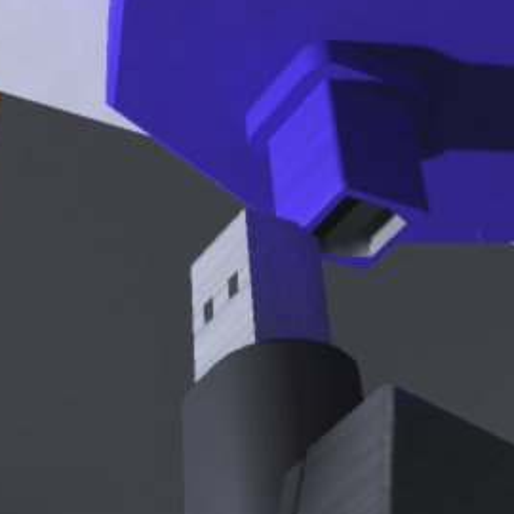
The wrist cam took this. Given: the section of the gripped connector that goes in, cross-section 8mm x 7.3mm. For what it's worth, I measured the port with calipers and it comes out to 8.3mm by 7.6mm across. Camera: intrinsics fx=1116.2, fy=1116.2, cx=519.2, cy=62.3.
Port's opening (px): [355, 231]
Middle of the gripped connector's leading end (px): [259, 245]
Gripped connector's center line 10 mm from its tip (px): [268, 358]
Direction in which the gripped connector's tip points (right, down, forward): [-0.23, -0.71, 0.66]
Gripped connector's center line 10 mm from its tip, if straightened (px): [268, 358]
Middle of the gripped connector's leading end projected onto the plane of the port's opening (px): [251, 161]
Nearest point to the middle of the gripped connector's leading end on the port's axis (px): [367, 309]
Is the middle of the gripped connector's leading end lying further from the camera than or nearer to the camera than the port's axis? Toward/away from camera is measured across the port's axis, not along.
Nearer
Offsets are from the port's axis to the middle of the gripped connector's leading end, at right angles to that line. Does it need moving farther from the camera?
Yes.
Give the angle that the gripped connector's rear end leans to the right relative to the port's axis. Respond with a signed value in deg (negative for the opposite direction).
0
